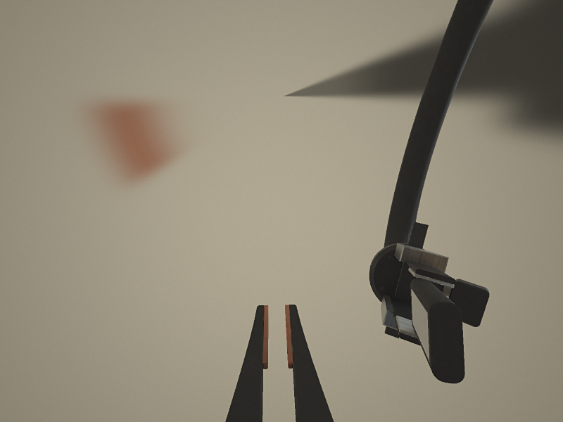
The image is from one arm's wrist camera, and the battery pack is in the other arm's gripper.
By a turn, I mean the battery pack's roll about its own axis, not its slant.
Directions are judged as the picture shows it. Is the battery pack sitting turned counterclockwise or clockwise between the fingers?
counterclockwise
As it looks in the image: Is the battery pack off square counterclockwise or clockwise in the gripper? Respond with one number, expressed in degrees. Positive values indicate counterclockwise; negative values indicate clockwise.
15
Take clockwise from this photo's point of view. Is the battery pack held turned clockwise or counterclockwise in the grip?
counterclockwise
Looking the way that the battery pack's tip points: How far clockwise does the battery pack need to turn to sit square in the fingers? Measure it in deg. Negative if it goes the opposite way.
-15
